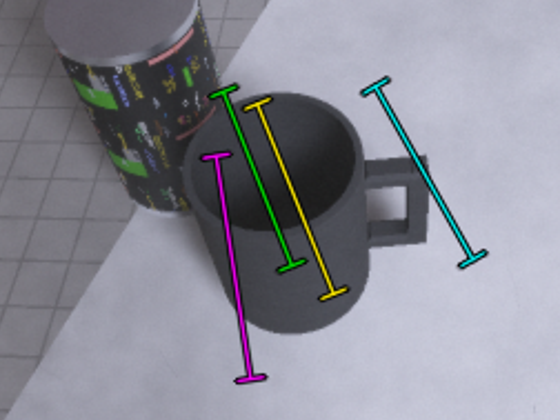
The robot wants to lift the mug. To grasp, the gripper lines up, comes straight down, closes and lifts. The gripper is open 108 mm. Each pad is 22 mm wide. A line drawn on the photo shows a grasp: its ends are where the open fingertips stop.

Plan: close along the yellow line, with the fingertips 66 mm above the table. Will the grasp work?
Yes.
